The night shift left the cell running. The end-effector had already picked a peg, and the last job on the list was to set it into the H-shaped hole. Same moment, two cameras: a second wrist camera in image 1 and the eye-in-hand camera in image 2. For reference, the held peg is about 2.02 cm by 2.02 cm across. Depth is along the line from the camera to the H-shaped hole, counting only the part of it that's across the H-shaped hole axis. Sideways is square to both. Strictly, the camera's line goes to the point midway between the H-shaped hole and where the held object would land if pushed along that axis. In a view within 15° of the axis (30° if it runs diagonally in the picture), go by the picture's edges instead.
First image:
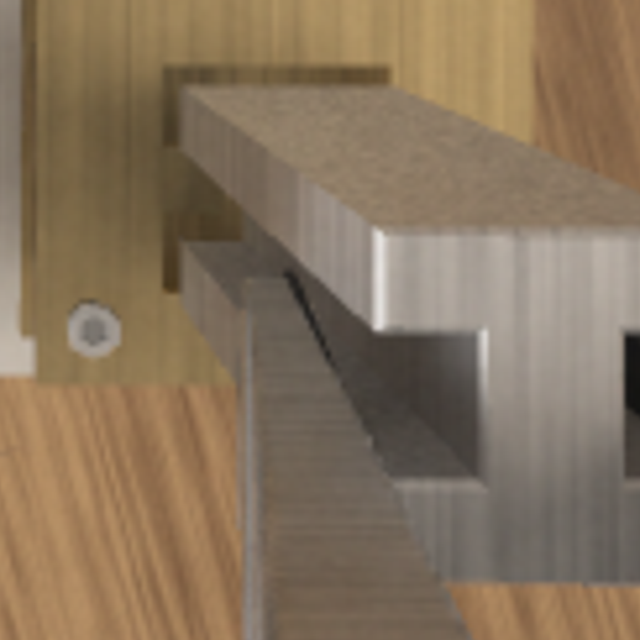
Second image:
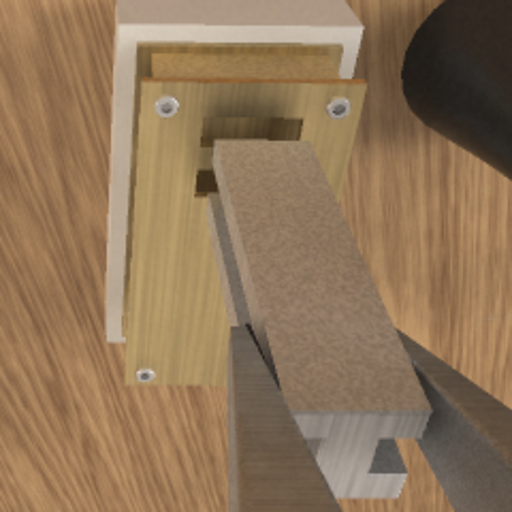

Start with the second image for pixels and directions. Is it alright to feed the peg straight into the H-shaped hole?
Yes. It's lined up and straight, so push it straight in.
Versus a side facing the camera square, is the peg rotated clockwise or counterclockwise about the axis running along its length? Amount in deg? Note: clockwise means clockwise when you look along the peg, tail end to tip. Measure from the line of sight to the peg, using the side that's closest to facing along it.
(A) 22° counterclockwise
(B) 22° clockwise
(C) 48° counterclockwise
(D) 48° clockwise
B
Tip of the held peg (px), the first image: (288, 194)
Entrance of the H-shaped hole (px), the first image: (276, 180)
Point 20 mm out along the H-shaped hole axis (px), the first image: (326, 219)
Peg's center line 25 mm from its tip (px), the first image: (356, 250)
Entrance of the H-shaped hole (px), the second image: (247, 159)
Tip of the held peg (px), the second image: (255, 177)
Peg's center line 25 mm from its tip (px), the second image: (280, 253)
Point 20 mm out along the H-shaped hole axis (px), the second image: (264, 214)
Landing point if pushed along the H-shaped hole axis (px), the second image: (249, 158)
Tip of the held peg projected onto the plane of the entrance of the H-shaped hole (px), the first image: (271, 181)
